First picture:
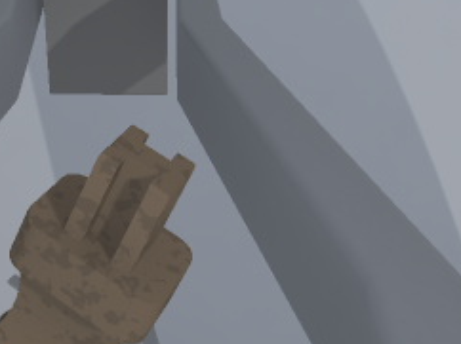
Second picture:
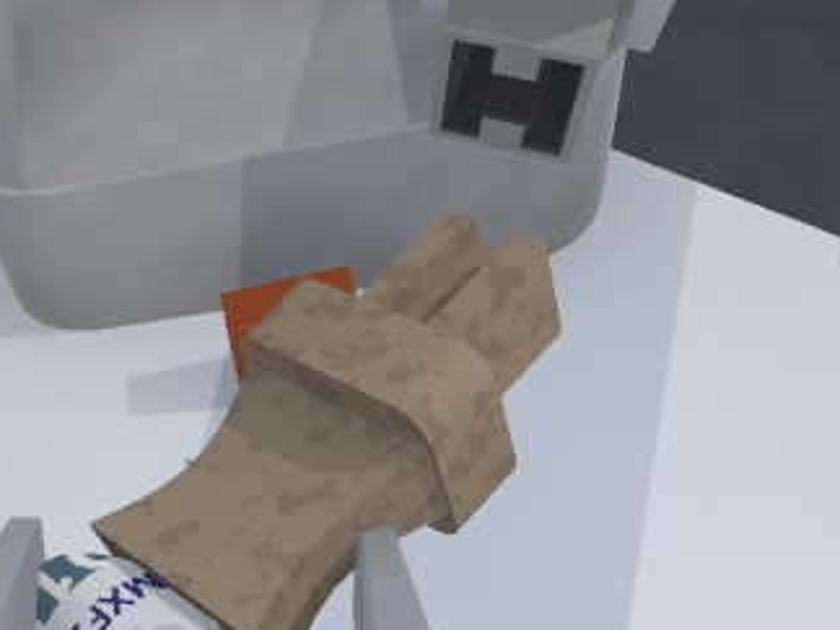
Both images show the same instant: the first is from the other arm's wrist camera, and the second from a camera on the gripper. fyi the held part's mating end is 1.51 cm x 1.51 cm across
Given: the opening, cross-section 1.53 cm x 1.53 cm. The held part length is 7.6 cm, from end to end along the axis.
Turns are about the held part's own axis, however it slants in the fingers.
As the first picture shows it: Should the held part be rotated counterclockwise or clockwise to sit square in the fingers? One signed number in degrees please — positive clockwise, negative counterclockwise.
-24

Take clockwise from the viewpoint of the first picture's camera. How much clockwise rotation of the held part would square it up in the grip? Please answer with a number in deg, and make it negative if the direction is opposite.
-24

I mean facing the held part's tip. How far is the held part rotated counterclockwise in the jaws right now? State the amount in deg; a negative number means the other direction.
-24
